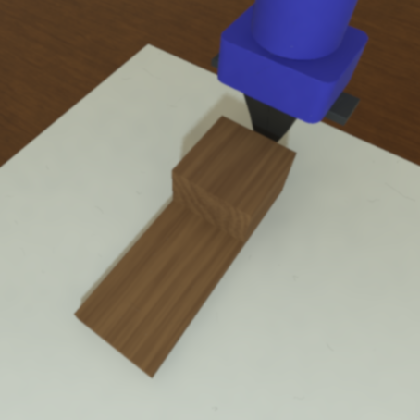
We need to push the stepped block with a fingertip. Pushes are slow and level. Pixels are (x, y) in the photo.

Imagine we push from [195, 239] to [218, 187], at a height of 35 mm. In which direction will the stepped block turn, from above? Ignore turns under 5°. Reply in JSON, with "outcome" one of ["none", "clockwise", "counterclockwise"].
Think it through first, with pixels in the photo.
In the photo, it goes mostly up.
The center of mass is at [213, 207]. Projected to the push's height, it's at [215, 194].
The push's line passes through the center of mass.
Pushing up, through the center of mass, slides it with almost no turn.
Answer: {"outcome": "none"}
